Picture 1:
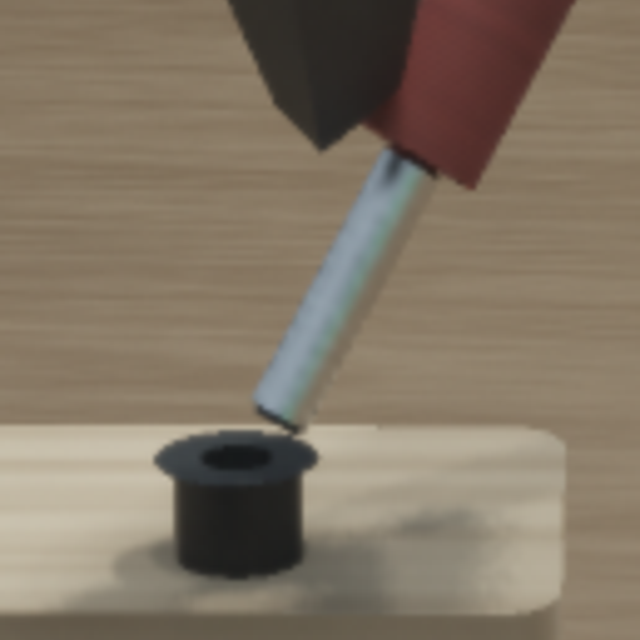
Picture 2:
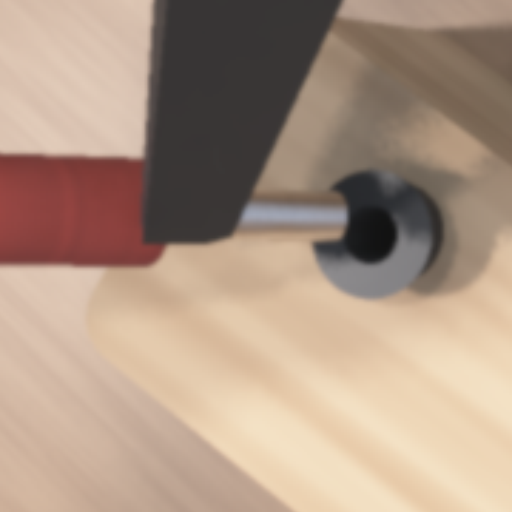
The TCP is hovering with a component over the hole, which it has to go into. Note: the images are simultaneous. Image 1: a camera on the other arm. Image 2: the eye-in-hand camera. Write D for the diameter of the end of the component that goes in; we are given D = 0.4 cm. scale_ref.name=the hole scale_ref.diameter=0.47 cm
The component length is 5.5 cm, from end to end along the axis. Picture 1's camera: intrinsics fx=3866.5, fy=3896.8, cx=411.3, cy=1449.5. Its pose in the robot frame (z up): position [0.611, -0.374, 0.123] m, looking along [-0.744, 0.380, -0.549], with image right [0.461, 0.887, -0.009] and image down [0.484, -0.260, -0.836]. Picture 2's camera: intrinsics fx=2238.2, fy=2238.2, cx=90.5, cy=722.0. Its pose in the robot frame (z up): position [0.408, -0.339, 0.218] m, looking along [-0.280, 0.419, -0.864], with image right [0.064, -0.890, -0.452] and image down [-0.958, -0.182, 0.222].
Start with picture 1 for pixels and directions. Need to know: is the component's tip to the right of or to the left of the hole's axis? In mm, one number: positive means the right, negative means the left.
2.4

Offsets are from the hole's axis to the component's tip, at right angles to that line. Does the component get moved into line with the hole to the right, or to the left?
left

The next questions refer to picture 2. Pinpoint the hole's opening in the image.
[370, 235]

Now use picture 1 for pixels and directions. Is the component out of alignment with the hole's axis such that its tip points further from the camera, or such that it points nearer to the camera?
Nearer

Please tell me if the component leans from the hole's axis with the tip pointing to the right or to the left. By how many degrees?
Left, 31°

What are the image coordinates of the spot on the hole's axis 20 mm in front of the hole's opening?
[225, 129]

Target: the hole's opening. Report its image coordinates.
[236, 458]

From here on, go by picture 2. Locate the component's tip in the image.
[339, 216]

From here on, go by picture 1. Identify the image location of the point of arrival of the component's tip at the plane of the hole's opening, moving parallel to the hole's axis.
[275, 459]

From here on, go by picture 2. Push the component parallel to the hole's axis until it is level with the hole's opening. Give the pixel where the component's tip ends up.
[348, 215]

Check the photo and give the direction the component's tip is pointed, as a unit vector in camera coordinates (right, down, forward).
[0.88, -0.09, 0.47]

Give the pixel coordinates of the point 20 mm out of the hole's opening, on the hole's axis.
[277, 244]

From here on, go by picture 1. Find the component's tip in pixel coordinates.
[274, 423]

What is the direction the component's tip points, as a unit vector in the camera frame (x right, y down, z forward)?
[-0.49, 0.84, 0.23]
